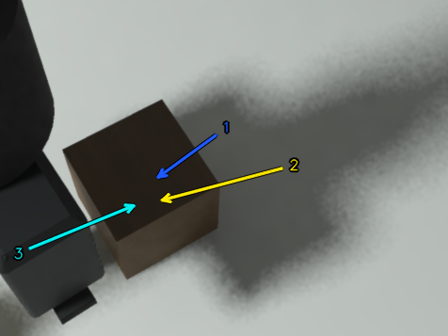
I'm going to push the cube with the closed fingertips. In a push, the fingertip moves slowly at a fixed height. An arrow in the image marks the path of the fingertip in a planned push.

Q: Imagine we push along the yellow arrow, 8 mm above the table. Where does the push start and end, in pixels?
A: From [281, 168] to [162, 200]

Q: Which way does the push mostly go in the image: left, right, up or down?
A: left

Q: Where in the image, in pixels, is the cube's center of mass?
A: [144, 190]

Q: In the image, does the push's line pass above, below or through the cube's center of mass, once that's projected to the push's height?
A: Through it

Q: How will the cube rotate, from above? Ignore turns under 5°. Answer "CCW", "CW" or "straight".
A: straight
